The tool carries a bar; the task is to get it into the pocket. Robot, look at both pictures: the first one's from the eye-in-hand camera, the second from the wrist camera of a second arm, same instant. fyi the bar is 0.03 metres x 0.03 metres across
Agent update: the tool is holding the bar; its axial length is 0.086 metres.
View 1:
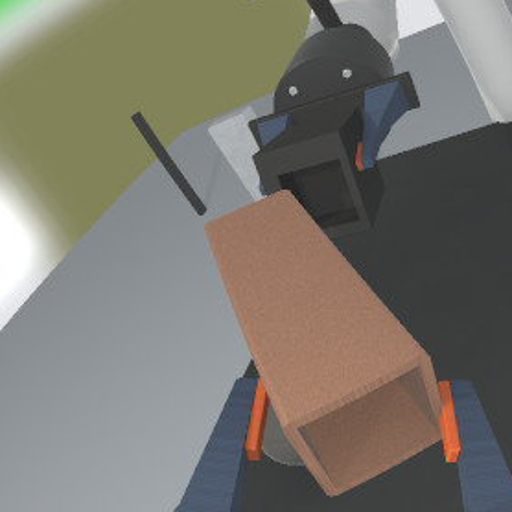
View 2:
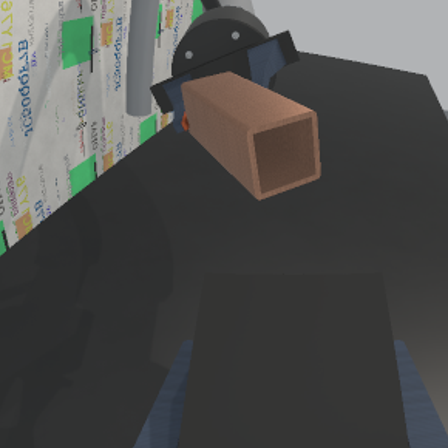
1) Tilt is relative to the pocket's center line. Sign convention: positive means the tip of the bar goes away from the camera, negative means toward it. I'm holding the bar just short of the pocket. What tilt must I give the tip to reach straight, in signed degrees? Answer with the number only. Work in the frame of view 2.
15
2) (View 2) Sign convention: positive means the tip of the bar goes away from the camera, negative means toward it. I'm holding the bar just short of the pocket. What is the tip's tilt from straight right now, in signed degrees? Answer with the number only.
-15
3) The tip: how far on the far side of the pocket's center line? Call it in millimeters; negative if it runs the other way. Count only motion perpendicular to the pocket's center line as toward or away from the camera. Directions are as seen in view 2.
-10.5
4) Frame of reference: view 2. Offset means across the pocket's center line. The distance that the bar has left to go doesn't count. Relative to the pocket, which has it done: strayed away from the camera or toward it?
toward
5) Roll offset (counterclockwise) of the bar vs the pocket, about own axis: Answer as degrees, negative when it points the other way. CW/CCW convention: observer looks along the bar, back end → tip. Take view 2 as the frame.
-2
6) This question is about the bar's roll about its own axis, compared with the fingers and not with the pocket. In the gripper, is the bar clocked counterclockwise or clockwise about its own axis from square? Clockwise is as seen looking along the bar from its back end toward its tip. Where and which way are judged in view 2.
counterclockwise
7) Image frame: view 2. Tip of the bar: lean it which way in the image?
Left
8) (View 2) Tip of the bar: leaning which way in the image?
Right
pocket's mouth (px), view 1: (318, 198)
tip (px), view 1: (261, 243)
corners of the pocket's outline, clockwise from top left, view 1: (277, 175), (338, 158), (360, 220), (299, 234)
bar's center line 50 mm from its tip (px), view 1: (313, 333)
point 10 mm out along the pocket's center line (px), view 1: (313, 206)
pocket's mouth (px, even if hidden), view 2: (284, 329)
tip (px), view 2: (286, 155)
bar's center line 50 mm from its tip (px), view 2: (235, 120)
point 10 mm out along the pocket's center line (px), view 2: (285, 300)
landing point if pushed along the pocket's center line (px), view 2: (283, 309)
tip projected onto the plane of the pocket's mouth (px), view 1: (311, 176)
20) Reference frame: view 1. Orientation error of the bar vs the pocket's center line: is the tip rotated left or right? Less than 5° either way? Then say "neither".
left
